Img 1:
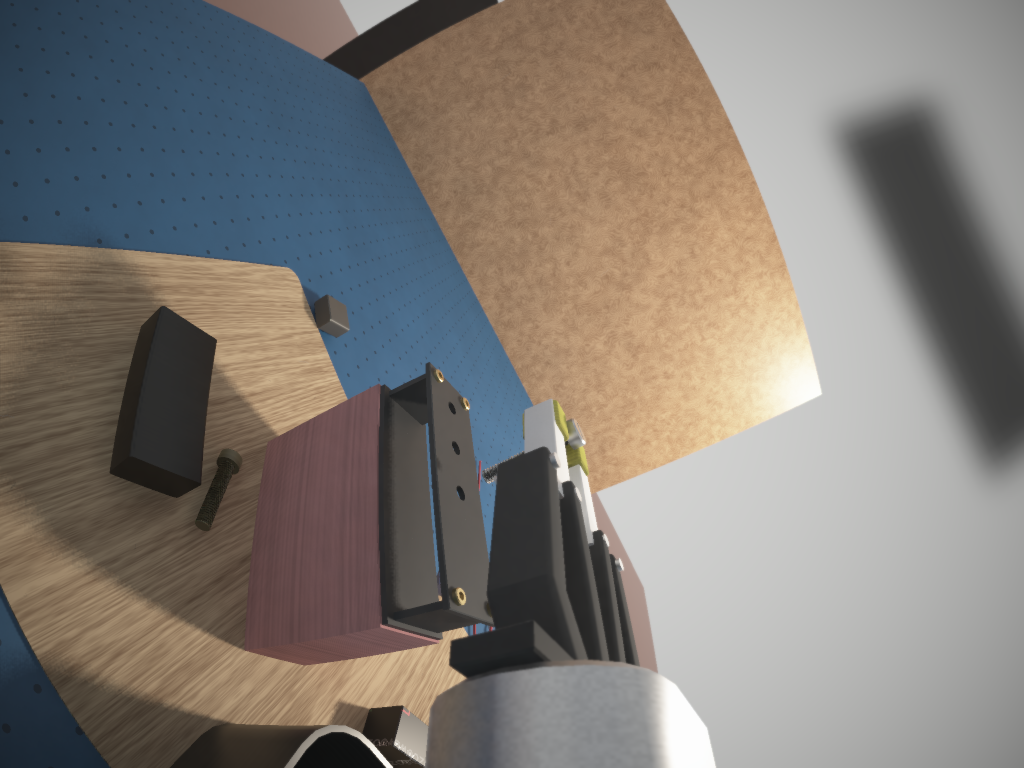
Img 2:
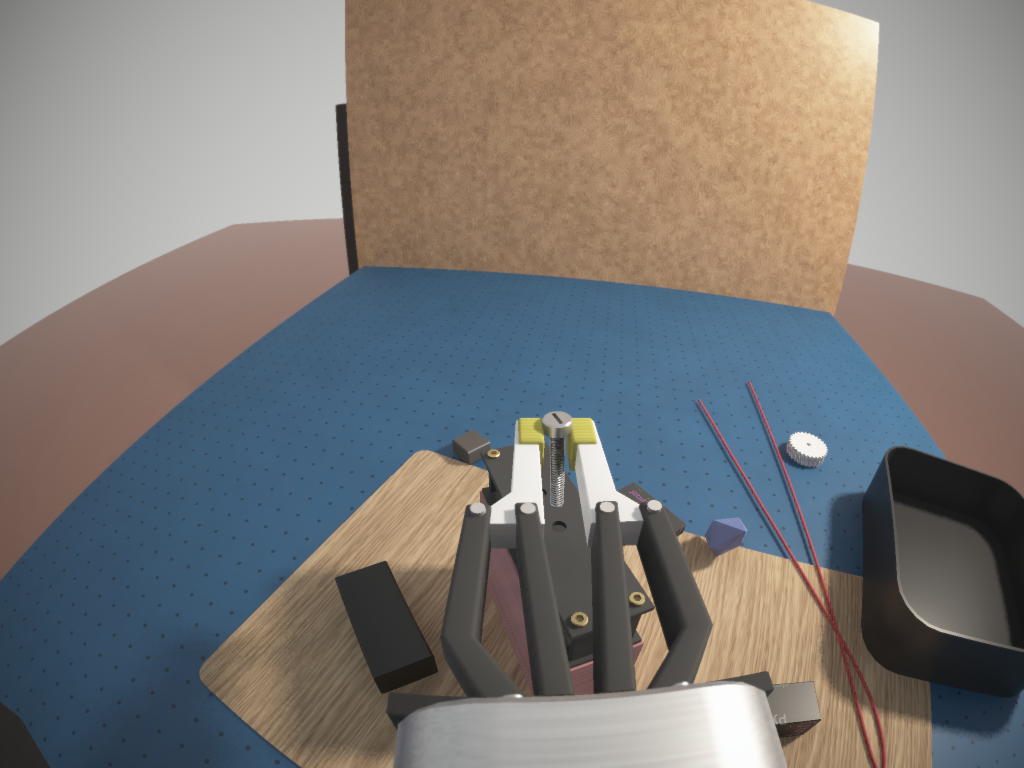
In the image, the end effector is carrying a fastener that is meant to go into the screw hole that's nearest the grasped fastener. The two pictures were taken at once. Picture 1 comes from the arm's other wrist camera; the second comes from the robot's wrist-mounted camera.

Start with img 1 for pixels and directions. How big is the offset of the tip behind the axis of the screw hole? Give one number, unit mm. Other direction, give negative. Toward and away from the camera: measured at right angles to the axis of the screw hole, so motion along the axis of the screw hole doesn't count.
1
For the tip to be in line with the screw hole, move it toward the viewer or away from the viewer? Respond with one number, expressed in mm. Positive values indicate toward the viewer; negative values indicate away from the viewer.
1
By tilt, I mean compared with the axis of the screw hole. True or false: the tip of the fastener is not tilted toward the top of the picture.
True
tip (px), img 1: (485,477)
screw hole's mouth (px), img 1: (460,493)
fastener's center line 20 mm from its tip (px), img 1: (528,456)
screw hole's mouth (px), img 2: (558,526)
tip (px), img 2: (557,503)
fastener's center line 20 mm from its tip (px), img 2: (557,466)
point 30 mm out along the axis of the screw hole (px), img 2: (563,475)
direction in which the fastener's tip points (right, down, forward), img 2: [0.04, 0.88, 0.48]
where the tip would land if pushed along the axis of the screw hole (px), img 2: (555,523)
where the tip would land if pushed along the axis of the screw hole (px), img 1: (459,487)
